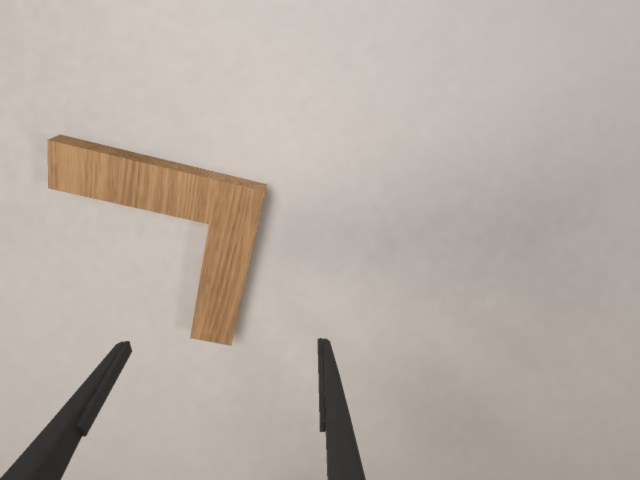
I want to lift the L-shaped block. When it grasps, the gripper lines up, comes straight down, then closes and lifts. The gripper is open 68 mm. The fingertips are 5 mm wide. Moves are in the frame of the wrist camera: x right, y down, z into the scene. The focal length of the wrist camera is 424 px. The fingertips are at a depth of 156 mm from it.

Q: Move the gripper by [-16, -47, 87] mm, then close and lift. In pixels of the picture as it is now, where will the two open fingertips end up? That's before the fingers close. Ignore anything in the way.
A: [171, 225] and [290, 224]

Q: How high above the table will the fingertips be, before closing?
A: 4 mm

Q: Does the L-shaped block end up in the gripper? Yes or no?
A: Yes

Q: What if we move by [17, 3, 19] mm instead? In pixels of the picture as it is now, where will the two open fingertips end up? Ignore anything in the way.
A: [193, 342] and [359, 340]

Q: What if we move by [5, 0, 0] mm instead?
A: [143, 345] and [329, 343]

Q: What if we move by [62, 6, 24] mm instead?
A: [303, 345] and [463, 343]

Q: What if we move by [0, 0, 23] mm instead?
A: [155, 332] and [317, 330]
